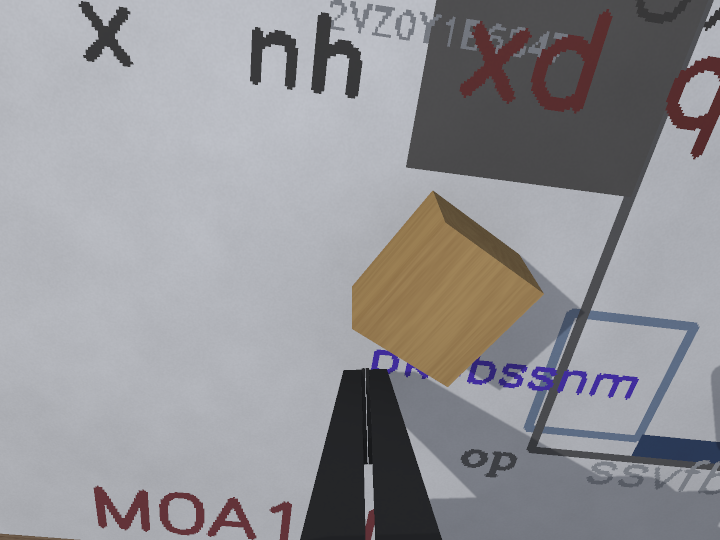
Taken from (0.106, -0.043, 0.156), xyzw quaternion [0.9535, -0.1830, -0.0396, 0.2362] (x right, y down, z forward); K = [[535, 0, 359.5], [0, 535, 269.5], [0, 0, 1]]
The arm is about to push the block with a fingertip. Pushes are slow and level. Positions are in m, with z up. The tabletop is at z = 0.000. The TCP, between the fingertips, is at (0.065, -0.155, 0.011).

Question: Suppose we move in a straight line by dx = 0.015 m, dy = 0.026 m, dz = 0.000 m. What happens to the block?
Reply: It slides, and turns clockwise by about 20° (seen from above).

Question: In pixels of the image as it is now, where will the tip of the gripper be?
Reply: (379, 305)

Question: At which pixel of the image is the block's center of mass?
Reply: (440, 289)

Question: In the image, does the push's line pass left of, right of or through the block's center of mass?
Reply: Left of it
